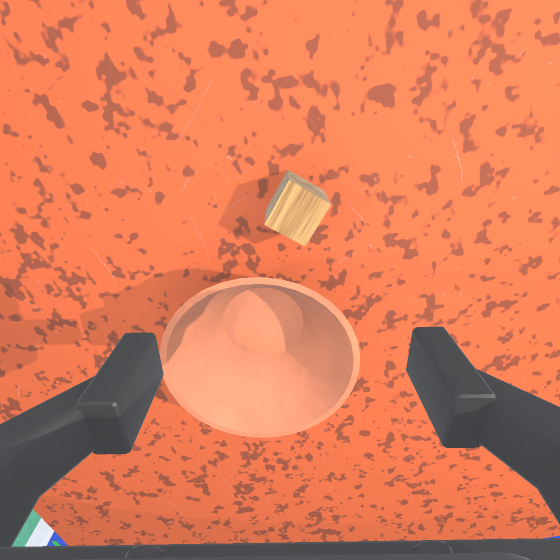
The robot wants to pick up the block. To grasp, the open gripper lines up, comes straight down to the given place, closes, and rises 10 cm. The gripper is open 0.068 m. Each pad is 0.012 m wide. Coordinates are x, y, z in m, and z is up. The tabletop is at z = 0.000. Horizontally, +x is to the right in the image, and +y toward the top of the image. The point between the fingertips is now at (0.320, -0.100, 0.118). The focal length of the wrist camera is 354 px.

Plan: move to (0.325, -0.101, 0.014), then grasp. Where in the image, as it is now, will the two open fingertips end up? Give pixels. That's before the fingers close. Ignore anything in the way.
(227, 236) and (353, 233)

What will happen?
It slips out as the fingers close.

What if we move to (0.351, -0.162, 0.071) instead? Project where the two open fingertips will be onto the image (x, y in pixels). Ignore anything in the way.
(275, 400) and (420, 397)

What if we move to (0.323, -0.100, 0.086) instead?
(195, 298) and (387, 294)
